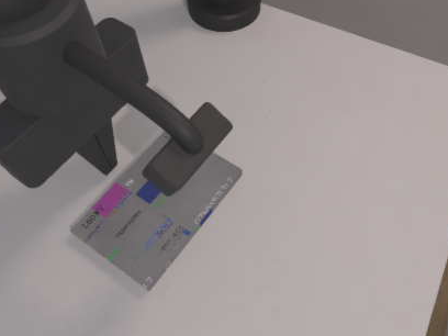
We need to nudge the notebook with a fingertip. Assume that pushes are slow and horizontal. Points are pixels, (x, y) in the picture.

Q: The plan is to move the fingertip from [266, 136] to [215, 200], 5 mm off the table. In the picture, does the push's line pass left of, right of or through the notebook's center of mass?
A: Right of it

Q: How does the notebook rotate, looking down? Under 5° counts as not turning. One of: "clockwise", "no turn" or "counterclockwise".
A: clockwise
